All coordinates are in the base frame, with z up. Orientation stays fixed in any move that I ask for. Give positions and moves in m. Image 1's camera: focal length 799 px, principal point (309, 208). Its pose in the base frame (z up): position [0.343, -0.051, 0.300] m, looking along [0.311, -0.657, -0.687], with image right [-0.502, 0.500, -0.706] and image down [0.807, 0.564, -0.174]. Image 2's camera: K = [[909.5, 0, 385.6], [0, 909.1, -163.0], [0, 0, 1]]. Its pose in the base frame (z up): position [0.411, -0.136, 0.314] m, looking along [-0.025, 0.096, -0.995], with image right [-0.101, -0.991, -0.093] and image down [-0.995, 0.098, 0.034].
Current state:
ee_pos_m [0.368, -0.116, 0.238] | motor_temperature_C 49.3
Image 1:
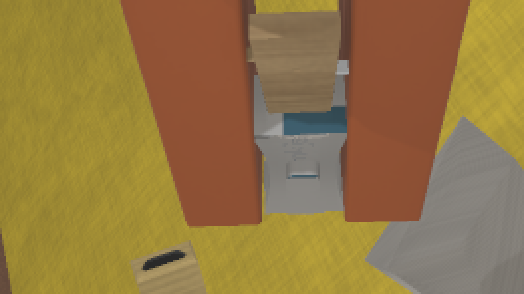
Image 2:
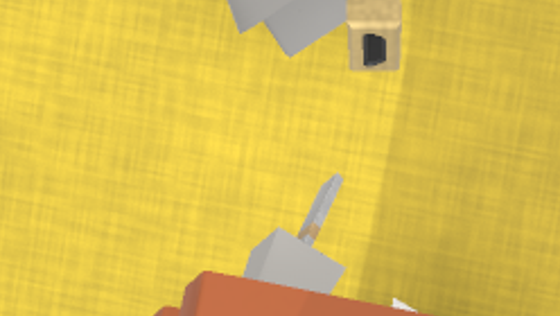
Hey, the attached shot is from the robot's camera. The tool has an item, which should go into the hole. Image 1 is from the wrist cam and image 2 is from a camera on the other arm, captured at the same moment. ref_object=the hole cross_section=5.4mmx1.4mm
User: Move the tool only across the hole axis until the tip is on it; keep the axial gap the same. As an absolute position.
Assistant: [0.380, -0.123, 0.252]
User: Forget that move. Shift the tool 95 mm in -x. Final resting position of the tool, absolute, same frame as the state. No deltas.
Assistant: [0.273, -0.116, 0.238]
